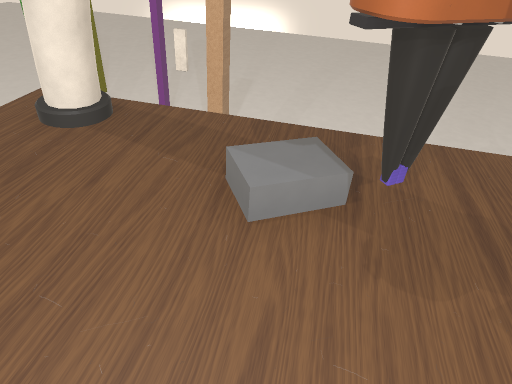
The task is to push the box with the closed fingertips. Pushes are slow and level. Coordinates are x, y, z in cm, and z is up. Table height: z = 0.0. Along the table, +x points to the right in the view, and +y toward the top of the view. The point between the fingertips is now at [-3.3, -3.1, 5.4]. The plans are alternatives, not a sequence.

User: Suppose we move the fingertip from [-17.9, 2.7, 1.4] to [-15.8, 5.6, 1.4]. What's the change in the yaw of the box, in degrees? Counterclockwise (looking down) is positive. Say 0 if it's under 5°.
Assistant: -24

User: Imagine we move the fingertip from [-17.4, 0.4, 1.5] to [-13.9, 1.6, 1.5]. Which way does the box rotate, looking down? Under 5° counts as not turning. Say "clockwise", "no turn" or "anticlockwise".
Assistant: no turn

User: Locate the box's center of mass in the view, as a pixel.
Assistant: [285, 175]

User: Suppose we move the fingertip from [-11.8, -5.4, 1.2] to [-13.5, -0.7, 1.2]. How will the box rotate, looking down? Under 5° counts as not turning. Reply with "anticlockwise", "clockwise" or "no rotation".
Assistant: clockwise

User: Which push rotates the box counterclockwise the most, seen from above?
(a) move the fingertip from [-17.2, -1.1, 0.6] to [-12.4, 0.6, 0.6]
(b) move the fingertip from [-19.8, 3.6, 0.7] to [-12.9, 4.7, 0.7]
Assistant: (a)

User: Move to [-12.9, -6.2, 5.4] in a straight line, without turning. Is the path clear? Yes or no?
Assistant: Yes

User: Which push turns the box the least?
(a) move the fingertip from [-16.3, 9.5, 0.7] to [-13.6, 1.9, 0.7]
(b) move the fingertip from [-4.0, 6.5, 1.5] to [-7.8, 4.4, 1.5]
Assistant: (b)

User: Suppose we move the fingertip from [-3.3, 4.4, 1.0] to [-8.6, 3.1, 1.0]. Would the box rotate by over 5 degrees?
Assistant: No.

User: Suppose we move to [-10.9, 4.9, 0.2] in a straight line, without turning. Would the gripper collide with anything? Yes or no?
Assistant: Yes

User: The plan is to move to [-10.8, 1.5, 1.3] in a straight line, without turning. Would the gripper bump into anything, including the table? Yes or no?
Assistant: Yes

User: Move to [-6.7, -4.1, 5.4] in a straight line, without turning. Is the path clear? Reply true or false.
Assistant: true
